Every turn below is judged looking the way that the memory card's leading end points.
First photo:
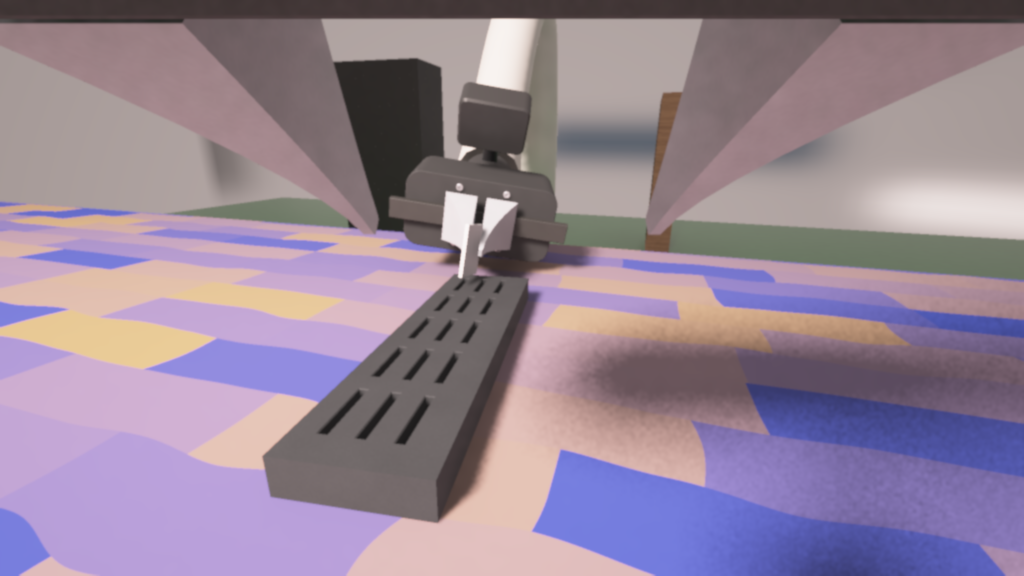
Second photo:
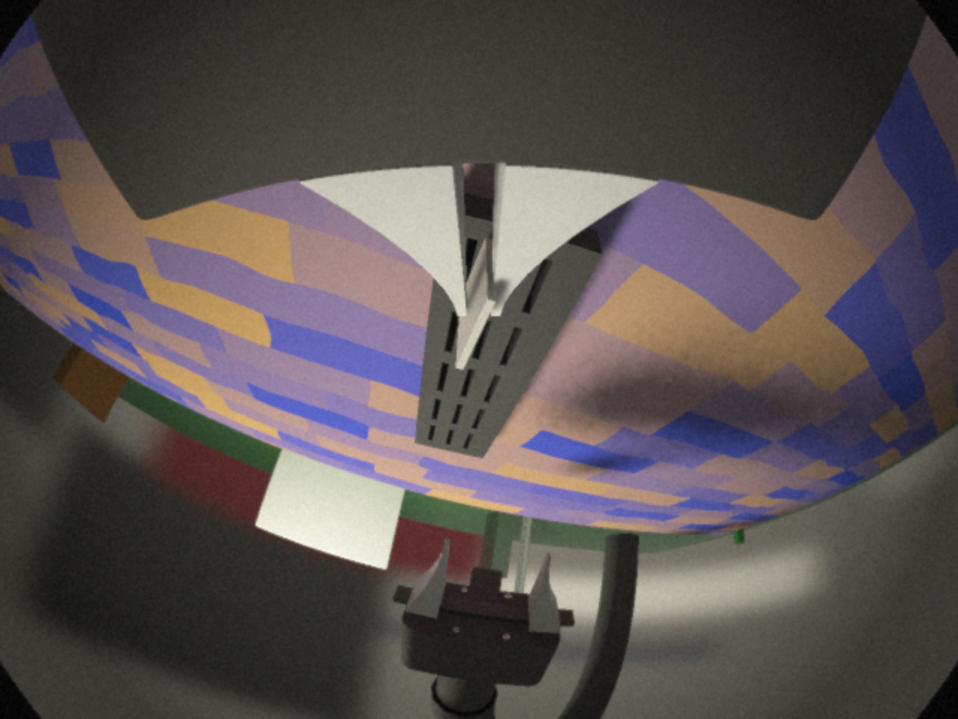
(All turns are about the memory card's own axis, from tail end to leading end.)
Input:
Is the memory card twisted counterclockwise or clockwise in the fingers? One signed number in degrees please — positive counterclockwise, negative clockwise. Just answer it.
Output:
-19.8
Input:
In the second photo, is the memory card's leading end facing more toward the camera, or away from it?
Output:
Away
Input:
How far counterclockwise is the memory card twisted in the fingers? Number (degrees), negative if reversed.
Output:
-19.8
